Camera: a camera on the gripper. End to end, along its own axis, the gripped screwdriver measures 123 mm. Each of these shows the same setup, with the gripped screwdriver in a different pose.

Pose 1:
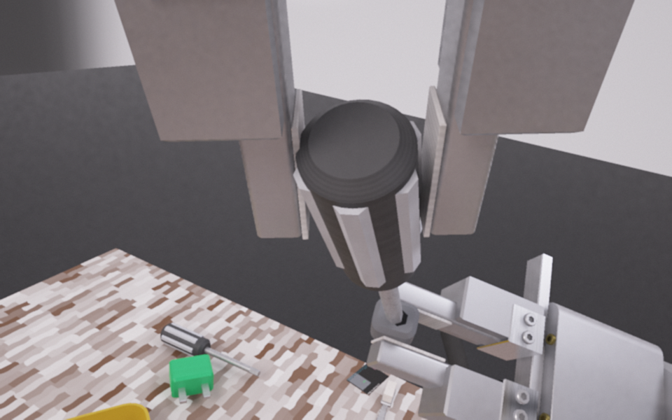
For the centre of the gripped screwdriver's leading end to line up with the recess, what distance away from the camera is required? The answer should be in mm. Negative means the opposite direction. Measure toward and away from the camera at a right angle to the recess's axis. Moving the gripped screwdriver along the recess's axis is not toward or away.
+1
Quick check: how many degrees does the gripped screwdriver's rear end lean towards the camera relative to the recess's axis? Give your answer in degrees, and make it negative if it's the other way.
+5
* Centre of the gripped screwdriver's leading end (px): (394, 316)
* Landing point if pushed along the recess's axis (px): (394, 318)

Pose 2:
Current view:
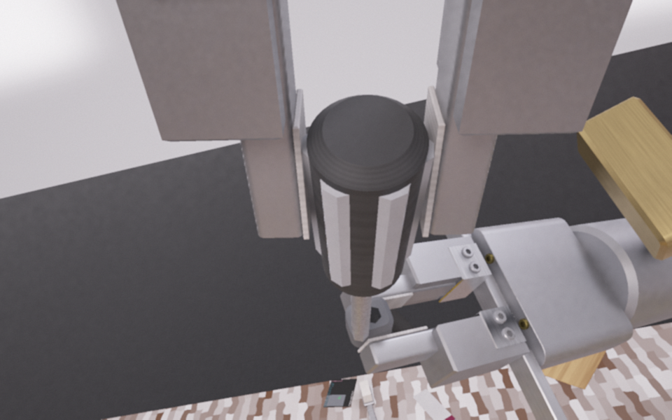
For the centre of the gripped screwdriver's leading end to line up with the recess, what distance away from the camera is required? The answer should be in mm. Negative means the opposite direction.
+9
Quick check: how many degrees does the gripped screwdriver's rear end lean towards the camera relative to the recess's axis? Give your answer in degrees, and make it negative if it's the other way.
0
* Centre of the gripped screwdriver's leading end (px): (360, 334)
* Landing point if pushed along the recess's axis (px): (360, 335)

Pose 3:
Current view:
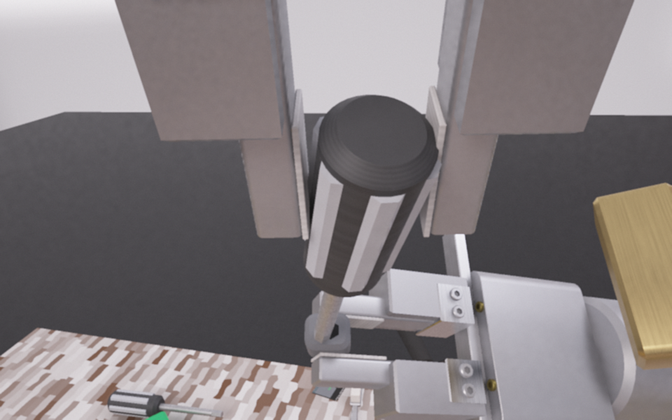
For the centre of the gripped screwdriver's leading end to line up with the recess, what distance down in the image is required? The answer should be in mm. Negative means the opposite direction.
-2
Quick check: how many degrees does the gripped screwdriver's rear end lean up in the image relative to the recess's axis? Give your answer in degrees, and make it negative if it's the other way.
+2
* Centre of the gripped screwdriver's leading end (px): (321, 335)
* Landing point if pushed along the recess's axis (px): (321, 335)
